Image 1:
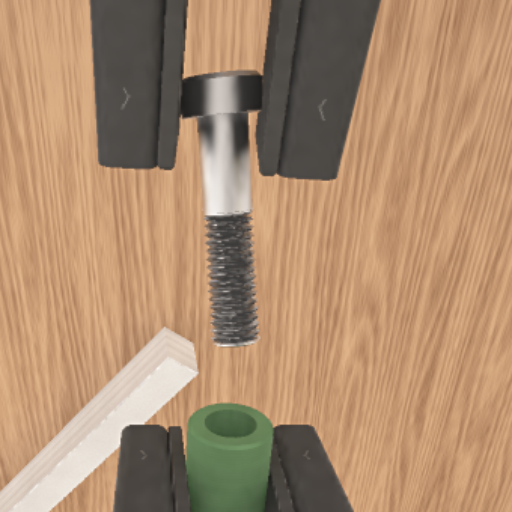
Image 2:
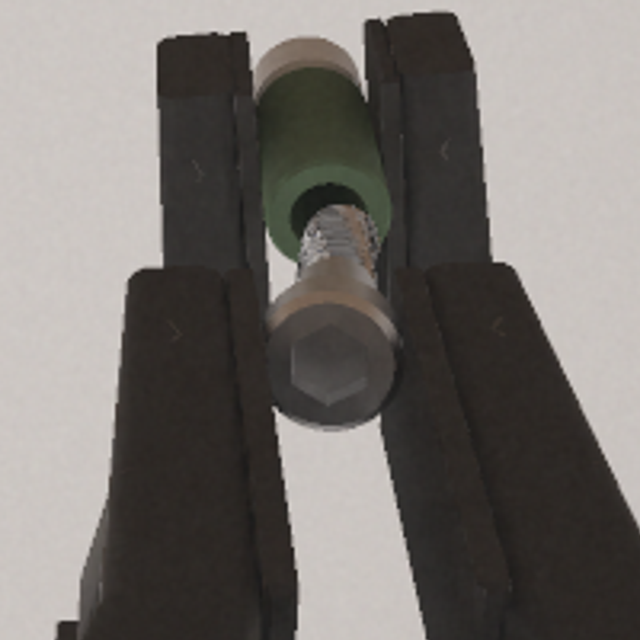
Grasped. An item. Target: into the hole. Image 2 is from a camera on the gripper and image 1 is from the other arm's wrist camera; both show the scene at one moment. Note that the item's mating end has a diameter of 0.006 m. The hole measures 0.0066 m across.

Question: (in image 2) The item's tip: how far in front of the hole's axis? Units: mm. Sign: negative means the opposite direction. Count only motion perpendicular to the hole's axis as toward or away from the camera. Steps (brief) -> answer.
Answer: Image 2: tip at (340, 239), hole at (328, 217)
Image 1: tip at (235, 341), hole at (230, 423)
Let g be the gap along the axis, d the offset away from image 2's camera, and s the offset to the right in image 2
s ≈ 0.6 mm
In image 2 it looks 1.9 mm out along the axis: 0.48 g + 0.88 d = 1.9
In image 1 it looks 10.0 mm out along the axis: 0.85 g - 0.52 d + 0.14 s = 10.0
Solving: g = 9.7 mm, d = -3.2 mm
So: +3.2

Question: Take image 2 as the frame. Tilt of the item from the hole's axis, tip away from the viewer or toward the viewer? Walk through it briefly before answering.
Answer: If it were straight, the item would be seen about 30° from end-on
It's seen about 15° from end-on
Its rear end leans 30 - 15 = 15° toward the viewer, so its tip points away from the viewer
So: away

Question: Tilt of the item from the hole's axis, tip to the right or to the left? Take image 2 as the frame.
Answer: right
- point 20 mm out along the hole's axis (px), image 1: (243, 274)
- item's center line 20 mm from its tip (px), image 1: (225, 173)
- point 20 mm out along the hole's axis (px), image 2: (351, 344)
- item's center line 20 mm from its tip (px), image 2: (333, 314)
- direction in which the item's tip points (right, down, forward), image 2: [0.16, -0.24, 0.96]
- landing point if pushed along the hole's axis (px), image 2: (330, 183)
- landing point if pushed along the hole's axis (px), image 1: (230, 409)

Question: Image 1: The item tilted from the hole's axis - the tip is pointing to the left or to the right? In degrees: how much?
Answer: 8° right

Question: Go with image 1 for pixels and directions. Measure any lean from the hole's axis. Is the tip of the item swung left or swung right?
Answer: It's swung right.
